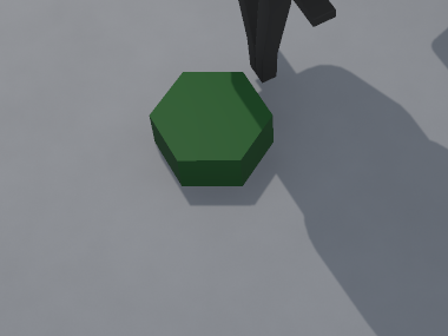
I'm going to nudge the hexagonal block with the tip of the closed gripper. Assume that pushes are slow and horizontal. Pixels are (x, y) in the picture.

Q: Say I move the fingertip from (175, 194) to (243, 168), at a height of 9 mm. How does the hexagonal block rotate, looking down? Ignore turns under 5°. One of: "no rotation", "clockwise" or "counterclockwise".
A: counterclockwise
